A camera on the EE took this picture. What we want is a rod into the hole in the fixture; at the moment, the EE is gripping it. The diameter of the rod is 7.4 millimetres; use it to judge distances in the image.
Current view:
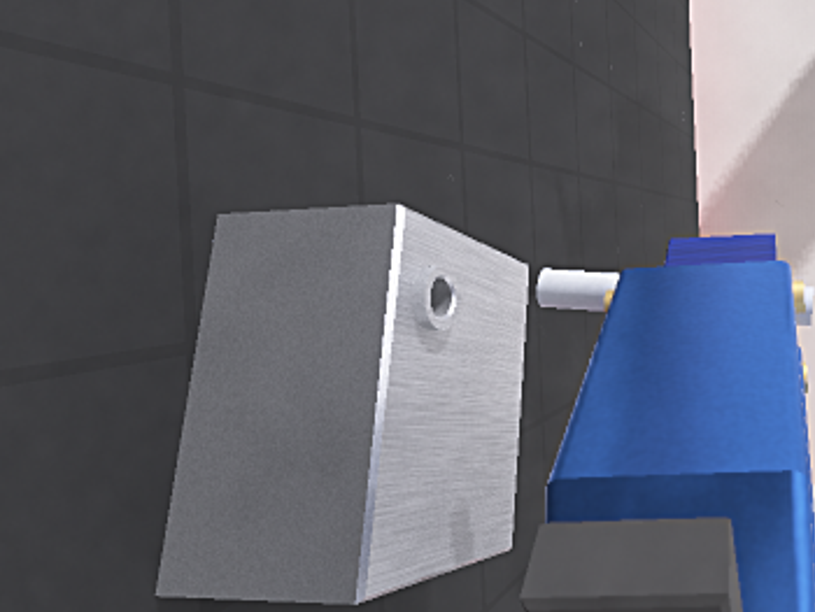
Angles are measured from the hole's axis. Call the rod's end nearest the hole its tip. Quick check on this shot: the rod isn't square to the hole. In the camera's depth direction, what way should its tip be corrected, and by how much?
Away from the camera, 4°
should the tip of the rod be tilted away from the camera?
yes
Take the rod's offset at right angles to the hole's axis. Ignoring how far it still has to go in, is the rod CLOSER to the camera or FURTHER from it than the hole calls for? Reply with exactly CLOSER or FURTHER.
CLOSER
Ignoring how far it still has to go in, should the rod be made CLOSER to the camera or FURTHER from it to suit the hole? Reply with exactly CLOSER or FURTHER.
FURTHER
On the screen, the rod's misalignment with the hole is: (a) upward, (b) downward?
(a) upward
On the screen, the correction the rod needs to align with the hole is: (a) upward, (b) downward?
(b) downward
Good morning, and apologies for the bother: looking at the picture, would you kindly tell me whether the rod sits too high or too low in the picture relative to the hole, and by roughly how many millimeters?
Too high, by 1.2 mm
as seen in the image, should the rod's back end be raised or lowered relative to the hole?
it should be raised.
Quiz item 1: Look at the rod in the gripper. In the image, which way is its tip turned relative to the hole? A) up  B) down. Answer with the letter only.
A
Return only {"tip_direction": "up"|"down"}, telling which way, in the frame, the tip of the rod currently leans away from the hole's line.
{"tip_direction": "up"}
